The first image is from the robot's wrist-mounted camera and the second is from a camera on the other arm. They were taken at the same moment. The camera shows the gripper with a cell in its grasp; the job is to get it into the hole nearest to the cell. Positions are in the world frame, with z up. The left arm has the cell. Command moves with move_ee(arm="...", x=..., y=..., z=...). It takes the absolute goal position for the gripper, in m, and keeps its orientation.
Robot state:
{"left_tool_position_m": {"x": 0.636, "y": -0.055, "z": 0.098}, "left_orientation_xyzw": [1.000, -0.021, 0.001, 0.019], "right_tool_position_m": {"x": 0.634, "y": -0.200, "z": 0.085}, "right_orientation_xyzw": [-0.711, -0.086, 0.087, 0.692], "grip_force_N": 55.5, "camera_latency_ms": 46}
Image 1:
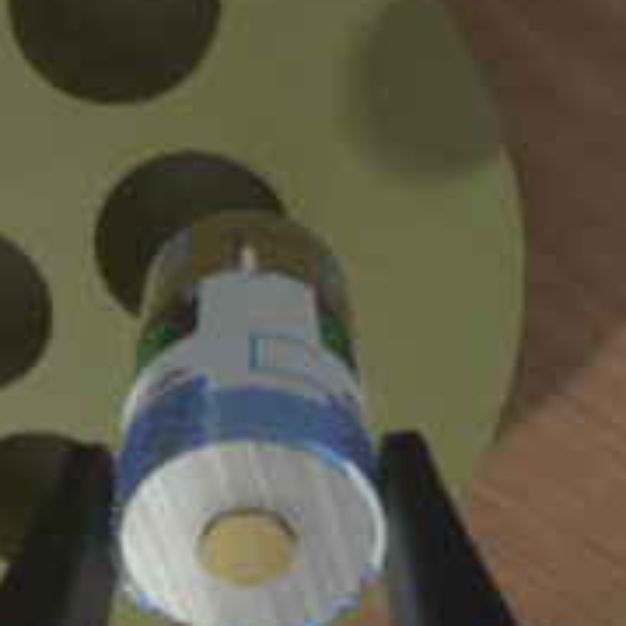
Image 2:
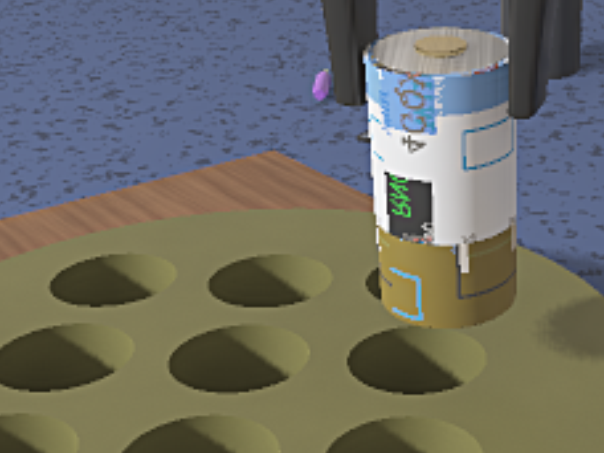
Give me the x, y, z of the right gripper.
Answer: {"x": 0.634, "y": -0.200, "z": 0.085}
